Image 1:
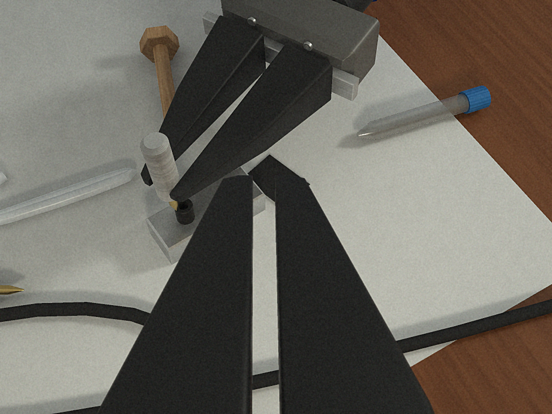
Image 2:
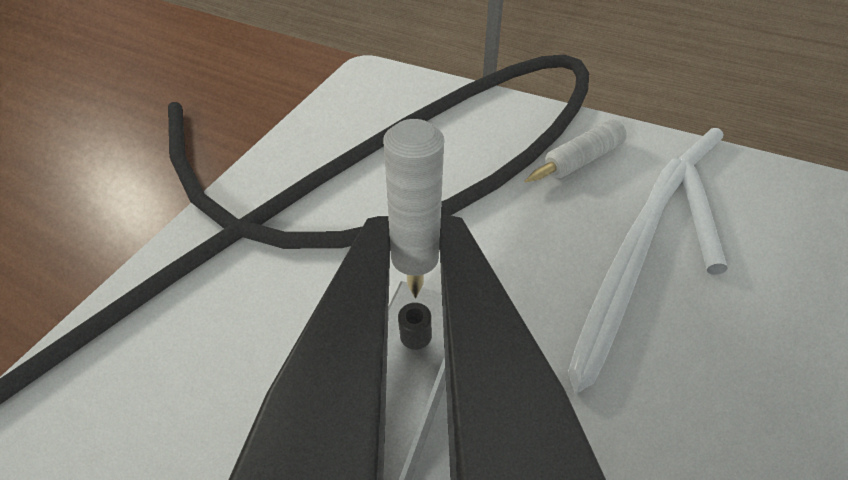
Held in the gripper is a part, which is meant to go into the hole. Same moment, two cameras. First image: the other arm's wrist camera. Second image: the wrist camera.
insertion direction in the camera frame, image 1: [-0.01, 0.53, 0.85]
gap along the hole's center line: 2 mm
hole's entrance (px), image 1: (183, 205)
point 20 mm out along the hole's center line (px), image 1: (178, 182)
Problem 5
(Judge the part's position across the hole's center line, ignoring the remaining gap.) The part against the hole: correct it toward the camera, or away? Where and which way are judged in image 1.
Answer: away
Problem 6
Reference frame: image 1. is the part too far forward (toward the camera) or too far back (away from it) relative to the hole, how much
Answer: too far forward, 3 mm
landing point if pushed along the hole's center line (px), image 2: (415, 301)
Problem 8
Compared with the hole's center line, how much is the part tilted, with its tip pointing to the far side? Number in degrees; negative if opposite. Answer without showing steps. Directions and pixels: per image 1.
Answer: 0
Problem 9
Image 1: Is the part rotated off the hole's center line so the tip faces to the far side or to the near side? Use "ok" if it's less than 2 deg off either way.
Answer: ok
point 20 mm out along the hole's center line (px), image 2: (411, 274)
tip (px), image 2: (415, 297)
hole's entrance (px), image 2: (414, 316)
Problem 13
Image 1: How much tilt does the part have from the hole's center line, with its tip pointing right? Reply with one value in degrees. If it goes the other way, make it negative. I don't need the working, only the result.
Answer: +3
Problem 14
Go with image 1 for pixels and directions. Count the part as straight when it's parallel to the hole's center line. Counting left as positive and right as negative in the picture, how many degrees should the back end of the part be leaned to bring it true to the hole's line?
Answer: -3°
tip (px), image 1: (176, 210)
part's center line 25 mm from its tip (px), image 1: (167, 182)
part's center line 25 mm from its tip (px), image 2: (414, 237)
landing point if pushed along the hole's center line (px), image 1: (176, 212)
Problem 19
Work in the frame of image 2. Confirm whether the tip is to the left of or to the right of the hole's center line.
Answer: right
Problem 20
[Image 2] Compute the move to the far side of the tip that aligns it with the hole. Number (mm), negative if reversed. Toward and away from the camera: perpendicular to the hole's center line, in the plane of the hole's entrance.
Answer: -5
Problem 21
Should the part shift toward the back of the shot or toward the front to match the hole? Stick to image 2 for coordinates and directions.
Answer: Toward the front
